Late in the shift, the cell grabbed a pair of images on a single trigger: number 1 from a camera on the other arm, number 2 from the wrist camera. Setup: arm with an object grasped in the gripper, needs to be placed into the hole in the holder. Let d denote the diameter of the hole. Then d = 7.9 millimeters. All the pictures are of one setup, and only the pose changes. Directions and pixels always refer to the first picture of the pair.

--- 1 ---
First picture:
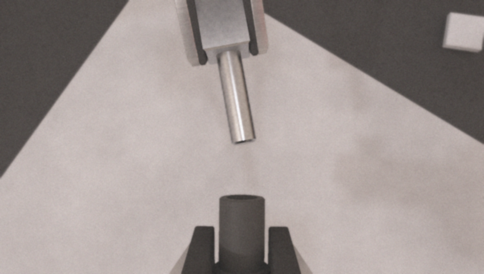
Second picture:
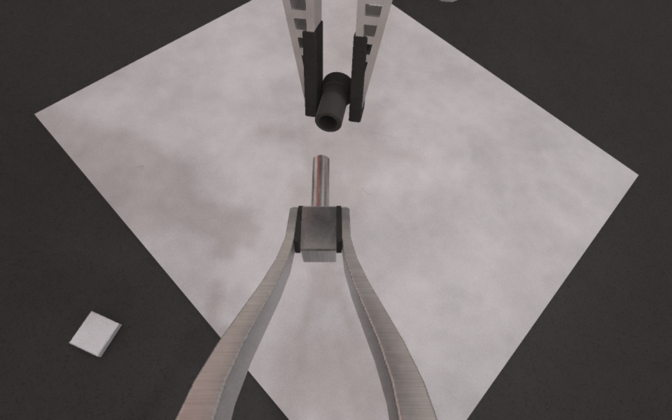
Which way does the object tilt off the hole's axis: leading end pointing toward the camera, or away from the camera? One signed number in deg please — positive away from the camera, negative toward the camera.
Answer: -4
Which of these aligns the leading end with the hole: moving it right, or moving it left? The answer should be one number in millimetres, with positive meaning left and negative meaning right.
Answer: +0.4
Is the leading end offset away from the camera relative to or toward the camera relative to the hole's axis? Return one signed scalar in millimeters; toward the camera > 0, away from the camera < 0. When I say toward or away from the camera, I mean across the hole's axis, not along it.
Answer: -7.5

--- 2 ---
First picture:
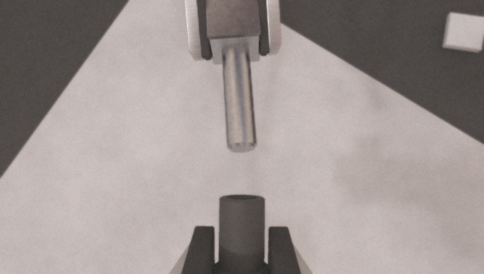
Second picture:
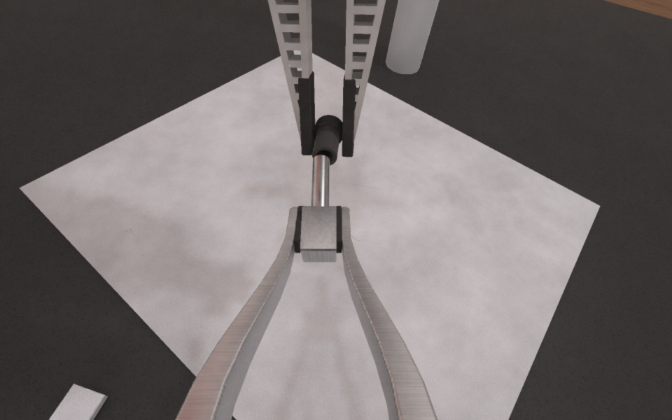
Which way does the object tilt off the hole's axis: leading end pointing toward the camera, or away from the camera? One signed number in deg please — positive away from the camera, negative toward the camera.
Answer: -16
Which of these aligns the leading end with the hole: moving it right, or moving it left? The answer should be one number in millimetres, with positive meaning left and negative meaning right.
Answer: -0.1
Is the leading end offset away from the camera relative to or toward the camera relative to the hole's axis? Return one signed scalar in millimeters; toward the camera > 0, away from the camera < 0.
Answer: +8.2

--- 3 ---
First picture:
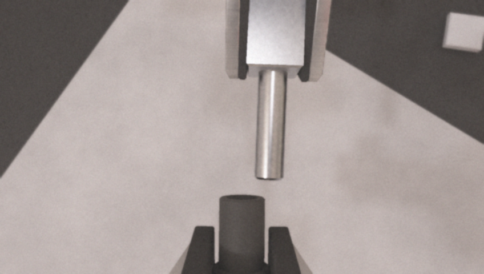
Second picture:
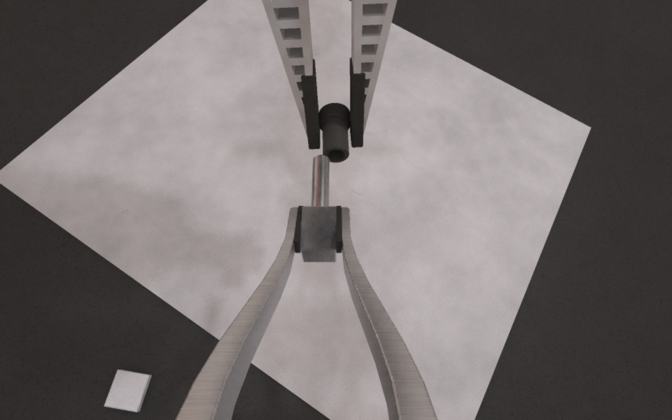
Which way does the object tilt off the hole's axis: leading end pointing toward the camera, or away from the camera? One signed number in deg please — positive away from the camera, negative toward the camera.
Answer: -1
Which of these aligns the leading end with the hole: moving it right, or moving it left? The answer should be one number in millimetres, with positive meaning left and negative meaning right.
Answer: +6.4
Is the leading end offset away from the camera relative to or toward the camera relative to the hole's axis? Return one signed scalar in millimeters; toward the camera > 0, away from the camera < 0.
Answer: +4.4
